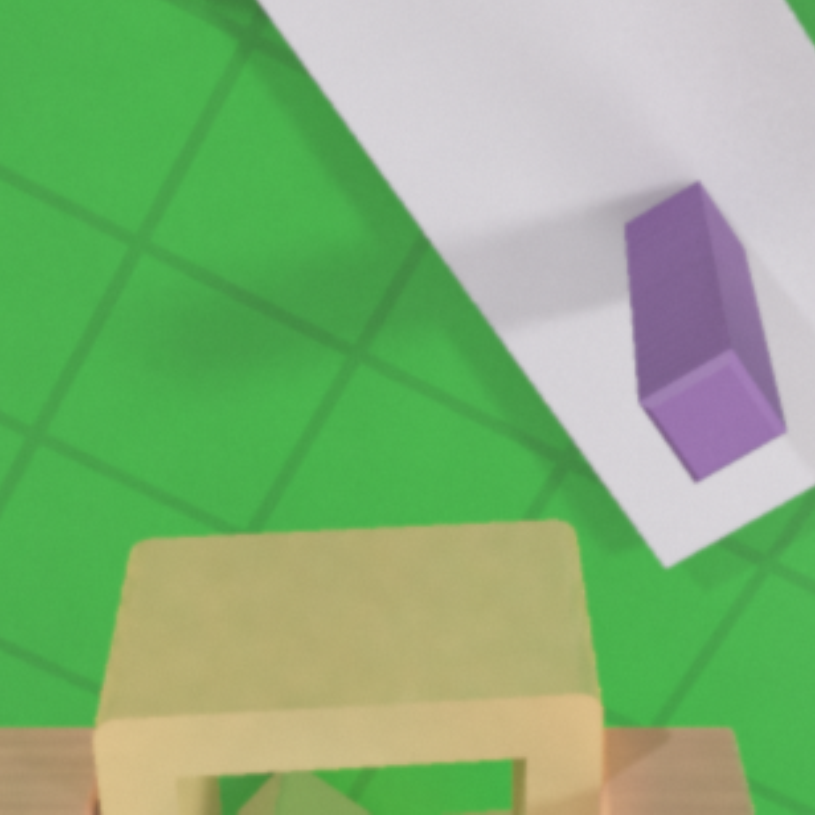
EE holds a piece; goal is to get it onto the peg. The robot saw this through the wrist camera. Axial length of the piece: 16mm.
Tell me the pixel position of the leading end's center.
[362, 703]

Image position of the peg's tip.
[713, 421]

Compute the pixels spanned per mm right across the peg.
12.3

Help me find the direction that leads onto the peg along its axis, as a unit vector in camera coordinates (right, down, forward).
[0.00, -0.31, 0.95]

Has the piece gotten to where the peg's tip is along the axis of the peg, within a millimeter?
no

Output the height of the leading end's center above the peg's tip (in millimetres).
38.7 mm

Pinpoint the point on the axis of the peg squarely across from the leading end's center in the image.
[759, 710]

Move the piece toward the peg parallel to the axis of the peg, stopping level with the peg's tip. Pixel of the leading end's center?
[410, 416]

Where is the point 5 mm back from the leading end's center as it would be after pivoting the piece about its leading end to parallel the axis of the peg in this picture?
[354, 754]

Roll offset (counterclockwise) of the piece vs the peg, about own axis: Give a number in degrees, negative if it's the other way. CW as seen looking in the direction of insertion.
-33

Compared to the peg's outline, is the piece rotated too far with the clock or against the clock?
with

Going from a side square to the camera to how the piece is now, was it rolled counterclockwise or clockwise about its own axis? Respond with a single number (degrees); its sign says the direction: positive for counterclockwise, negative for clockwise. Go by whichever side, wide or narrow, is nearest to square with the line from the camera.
+3

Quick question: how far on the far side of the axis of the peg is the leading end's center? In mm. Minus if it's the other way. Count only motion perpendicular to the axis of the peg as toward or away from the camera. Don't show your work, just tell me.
-0.4

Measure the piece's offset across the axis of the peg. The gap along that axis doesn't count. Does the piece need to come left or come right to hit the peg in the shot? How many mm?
Right, 24.6 mm

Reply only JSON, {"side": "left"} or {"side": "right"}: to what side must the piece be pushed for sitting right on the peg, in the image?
{"side": "right"}

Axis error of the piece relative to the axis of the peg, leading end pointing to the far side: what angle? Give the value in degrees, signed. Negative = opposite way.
-5

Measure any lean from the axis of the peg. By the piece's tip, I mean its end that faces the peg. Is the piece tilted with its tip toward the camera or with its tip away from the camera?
It's tilted 5° with its tip toward the camera.

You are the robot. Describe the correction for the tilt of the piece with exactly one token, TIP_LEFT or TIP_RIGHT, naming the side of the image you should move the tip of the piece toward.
TIP_RIGHT
